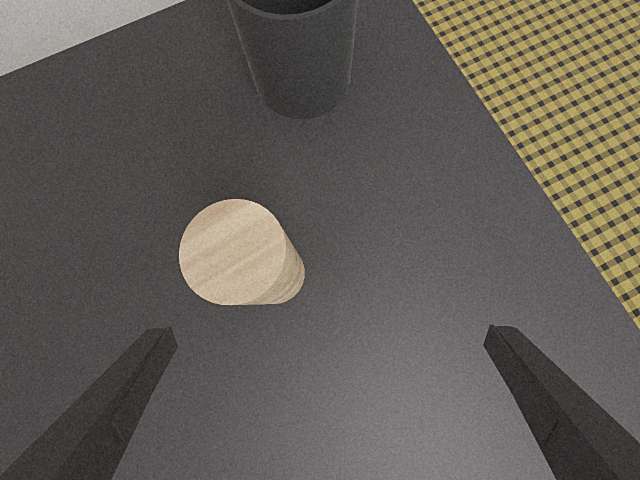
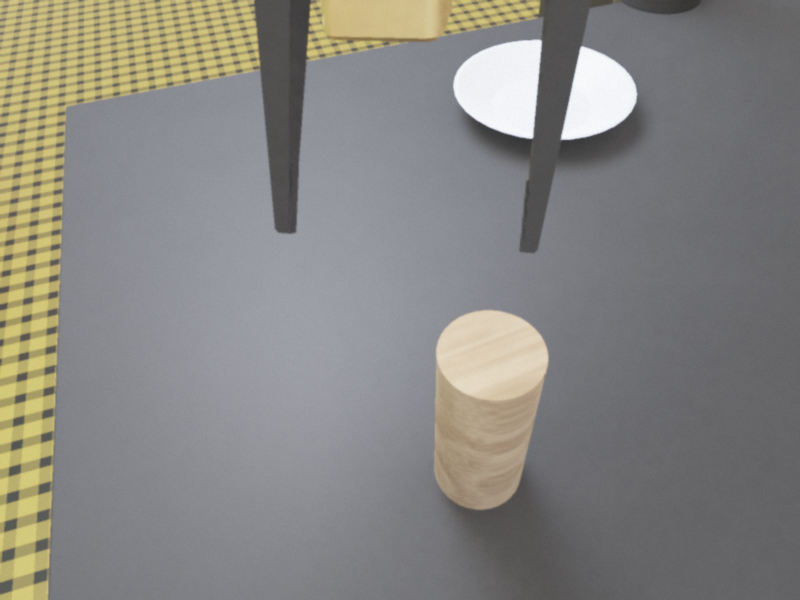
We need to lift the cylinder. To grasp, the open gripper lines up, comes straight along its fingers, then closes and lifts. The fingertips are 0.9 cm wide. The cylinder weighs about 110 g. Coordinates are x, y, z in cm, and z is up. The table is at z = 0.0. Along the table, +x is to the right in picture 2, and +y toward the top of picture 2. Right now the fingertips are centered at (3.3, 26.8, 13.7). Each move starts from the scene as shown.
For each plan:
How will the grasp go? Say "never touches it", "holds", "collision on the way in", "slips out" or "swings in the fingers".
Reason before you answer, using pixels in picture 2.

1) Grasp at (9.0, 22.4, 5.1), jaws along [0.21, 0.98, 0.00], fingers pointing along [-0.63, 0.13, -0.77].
Open fingertips: (515, 527) and (533, 349)
Their height above the table: 5.1 cm
Way in: clear.
The fingers overlap it by 1.0 cm from their tips.
They meet a corner or a slope.
That's too steep for friction to hold.
Answer: slips out

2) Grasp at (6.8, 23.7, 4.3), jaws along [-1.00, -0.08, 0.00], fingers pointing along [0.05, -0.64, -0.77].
Open fingertips: (381, 423) and (573, 406)
Their height above the table: 4.3 cm
Way in: clear.
The fingers overlap it by 2.9 cm from their tips.
Width at the pads: 4.5 cm
Once gripped, the pads press on it about 15° from head-on.
Weight: about 110 g
Center of mass: (483, 417)
The pads can hold that.
Answer: holds

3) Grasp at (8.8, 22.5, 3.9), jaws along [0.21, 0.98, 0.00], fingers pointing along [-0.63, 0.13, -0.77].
Open fingertips: (510, 535) and (528, 360)
Their height above the table: 3.9 cm
Way in: clear.
The fingers overlap it by 1.2 cm from their tips.
They meet a corner or a slope.
That's too steep for friction to hold.
Answer: slips out

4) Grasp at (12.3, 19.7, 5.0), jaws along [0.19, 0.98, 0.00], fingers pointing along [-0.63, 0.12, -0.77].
Open fingertips: (606, 590) and (604, 390)
Their height above the table: 5.0 cm
Way in: clear.
Between the pads: nothing. They close 4.1 cm to the side of it.
Answer: never touches it

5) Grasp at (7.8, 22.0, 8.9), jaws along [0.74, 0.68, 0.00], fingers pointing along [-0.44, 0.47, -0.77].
Open fingertips: (428, 466) and (579, 332)
Their height above the table: 8.9 cm
Way in: clear.
The fingers overlap it by 2.1 cm from their tips.
Width at the pads: 4.2 cm
Once gripped, the pads press on it about 25° from head-on.
Weight: about 110 g
Center of mass: (483, 417)
The pads can hold that.
Answer: holds
